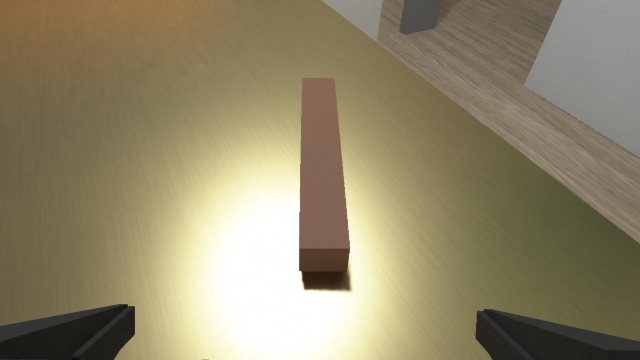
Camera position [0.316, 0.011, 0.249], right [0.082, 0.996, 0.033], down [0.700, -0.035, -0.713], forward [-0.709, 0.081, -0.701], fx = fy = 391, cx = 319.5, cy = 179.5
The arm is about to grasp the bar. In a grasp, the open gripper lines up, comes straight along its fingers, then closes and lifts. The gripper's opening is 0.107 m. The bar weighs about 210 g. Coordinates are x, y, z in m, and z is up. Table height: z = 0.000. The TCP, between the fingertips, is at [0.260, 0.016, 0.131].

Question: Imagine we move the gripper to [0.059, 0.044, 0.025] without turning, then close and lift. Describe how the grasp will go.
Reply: It's held firmly, and lifts cleanly.

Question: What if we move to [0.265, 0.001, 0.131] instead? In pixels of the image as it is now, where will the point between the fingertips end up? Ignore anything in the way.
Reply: [260, 342]

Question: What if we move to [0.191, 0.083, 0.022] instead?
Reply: [403, 290]

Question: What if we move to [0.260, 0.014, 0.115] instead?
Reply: [302, 343]

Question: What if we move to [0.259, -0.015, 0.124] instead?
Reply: [212, 336]

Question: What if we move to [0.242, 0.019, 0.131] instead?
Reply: [315, 271]

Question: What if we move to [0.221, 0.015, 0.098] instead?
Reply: [299, 272]
